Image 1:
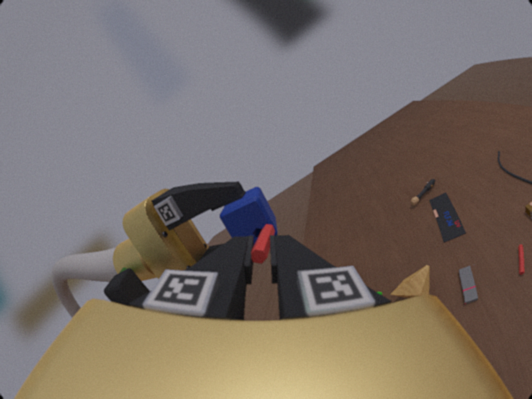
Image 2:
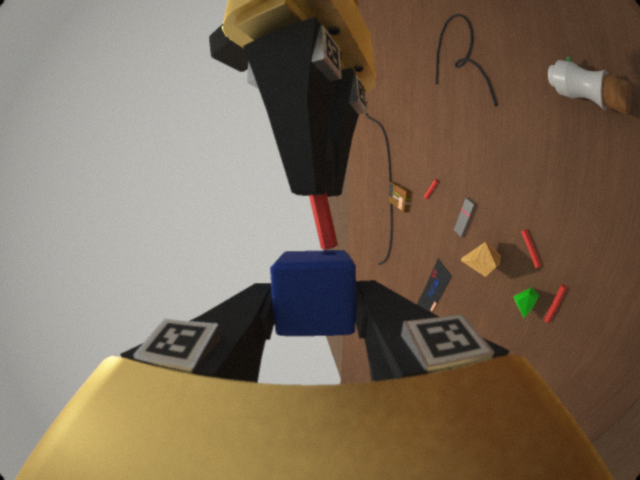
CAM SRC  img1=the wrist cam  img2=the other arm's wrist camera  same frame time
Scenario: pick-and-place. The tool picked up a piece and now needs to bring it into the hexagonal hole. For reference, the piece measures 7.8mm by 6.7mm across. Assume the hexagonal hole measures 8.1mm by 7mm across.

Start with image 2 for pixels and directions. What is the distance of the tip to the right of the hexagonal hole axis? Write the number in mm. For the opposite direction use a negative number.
-0.4
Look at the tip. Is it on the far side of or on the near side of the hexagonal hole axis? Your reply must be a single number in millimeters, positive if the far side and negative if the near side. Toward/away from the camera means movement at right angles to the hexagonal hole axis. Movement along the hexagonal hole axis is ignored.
+7.0
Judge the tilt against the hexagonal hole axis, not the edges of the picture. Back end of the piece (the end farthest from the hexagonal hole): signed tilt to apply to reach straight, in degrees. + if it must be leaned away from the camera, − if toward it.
3°
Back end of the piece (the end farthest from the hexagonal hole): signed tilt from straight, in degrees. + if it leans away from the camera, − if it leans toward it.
-3°
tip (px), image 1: (268, 229)
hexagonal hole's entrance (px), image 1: (258, 233)
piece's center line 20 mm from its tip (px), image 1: (264, 240)
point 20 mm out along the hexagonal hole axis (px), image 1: (257, 249)
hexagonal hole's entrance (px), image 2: (330, 253)
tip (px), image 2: (329, 247)
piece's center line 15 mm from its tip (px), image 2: (322, 214)
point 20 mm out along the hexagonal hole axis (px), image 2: (329, 204)
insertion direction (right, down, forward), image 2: [0.03, 0.99, 0.12]
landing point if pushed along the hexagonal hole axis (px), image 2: (329, 250)
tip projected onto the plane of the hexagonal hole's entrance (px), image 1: (268, 228)
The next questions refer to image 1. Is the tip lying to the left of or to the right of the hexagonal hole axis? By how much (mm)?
6.2 mm right
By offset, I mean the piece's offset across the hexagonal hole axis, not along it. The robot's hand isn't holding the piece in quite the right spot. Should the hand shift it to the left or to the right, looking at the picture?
It should shift it to the left.
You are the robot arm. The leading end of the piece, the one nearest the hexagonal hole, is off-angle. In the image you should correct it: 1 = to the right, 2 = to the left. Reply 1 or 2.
2
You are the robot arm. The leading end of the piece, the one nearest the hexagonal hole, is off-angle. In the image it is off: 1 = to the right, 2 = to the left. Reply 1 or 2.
1
